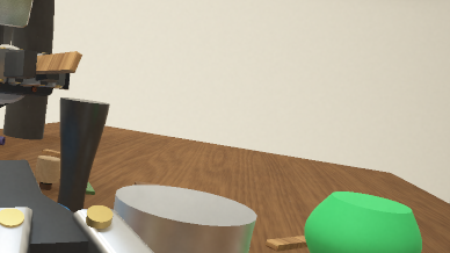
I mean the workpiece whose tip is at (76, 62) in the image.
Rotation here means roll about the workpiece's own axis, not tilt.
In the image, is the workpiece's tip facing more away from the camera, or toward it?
toward
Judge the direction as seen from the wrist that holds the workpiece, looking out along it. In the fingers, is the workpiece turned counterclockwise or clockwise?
counterclockwise
